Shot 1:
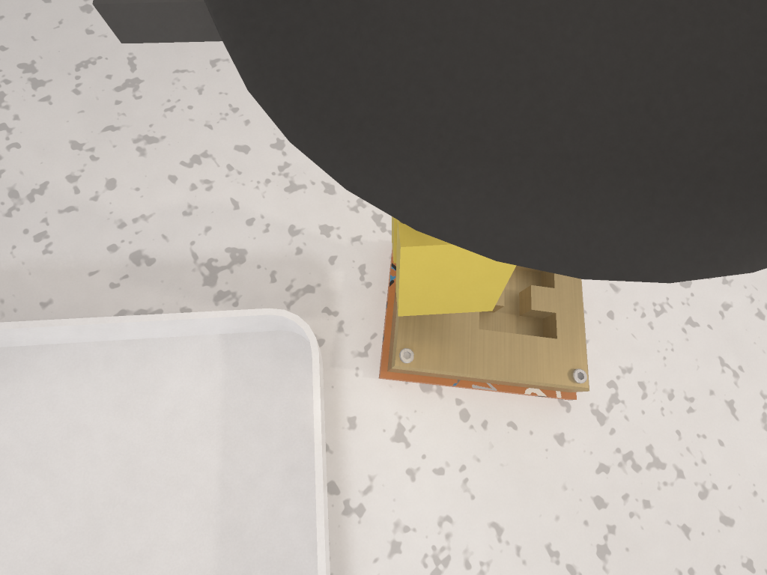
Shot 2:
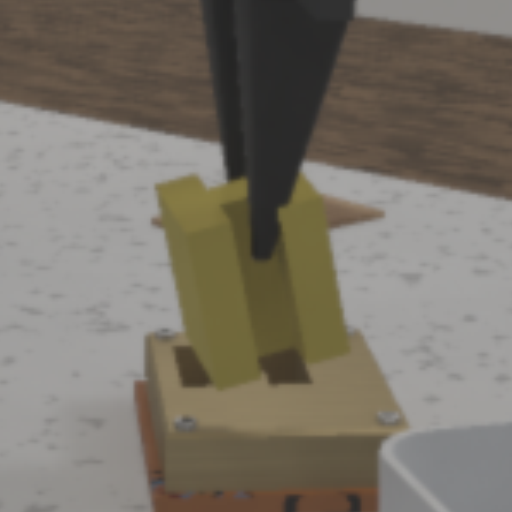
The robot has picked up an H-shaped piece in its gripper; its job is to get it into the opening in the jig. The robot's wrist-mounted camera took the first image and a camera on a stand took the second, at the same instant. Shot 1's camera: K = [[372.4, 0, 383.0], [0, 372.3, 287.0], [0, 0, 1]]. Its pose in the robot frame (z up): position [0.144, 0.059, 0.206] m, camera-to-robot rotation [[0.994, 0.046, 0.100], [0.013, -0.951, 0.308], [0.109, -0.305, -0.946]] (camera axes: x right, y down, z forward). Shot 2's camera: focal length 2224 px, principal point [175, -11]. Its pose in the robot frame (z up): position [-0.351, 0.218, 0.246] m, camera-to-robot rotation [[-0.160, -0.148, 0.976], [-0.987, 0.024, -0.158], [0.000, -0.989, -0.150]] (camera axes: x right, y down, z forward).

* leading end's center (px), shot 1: [439, 273]
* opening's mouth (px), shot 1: [517, 295]
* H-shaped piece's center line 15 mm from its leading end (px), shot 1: [443, 250]
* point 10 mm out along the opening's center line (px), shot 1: [528, 288]
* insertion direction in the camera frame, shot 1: [-0.11, 0.31, 0.95]
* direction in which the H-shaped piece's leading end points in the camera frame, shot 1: [0.02, 0.50, 0.87]
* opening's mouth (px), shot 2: [240, 364]
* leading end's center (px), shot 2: [265, 343]
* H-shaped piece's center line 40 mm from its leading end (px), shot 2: [237, 198]
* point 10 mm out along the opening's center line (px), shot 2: [241, 328]
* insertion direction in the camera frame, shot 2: [0.00, 0.99, 0.15]
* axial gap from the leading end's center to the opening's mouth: 19 mm
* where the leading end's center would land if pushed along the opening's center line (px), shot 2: [265, 414]
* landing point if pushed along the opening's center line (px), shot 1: [428, 288]
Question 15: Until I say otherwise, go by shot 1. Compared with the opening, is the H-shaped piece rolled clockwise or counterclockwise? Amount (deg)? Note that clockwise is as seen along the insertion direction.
counterclockwise, 8 degrees
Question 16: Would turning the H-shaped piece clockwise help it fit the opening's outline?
Yes.
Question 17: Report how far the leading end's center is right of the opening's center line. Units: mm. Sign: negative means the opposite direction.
-40
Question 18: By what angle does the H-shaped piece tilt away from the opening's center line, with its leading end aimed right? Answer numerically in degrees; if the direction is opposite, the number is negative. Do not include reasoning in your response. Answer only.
+7
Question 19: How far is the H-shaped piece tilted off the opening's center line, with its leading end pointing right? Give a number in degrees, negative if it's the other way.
+7
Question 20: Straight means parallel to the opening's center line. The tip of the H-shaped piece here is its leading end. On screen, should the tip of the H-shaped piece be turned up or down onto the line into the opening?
up
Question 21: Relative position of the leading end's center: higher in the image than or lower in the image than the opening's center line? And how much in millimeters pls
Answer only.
higher, 2 mm
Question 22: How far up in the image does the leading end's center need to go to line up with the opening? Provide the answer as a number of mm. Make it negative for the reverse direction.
-2
